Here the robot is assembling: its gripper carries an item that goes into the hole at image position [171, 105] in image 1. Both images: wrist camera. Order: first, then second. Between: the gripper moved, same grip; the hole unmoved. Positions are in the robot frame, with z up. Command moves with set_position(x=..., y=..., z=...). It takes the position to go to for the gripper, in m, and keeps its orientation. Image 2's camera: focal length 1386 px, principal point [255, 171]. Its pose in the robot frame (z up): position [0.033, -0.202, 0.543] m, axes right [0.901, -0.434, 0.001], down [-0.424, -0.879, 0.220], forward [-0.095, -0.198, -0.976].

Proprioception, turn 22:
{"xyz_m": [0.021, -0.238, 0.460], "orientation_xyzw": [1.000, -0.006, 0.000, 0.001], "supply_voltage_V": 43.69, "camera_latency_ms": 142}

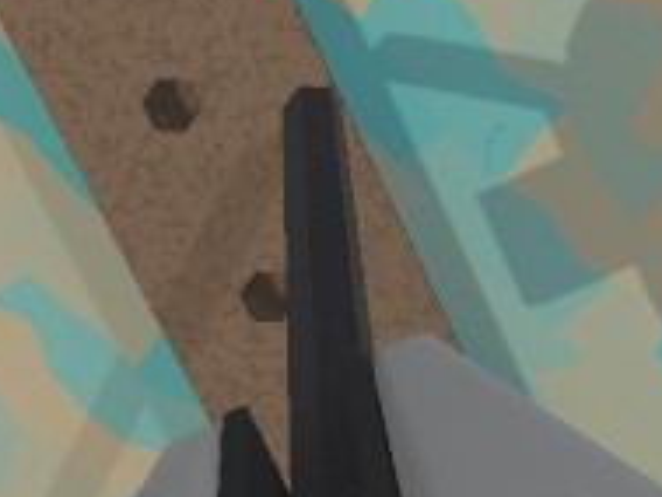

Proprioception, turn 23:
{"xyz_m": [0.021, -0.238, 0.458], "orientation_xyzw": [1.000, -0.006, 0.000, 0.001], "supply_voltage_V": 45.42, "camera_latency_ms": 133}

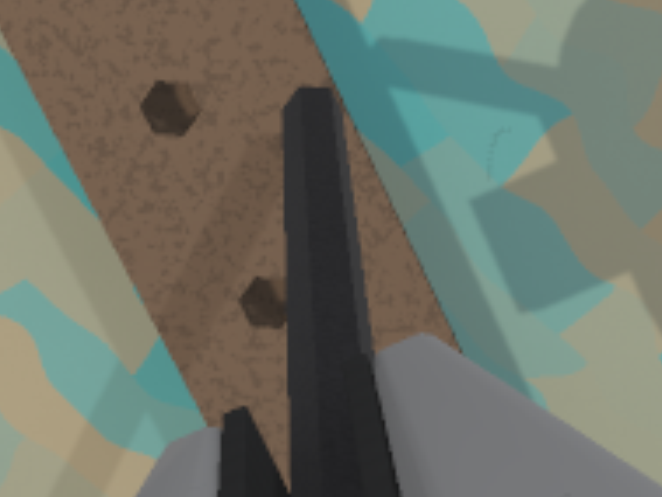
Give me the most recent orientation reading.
[1.000, -0.006, 0.000, 0.001]
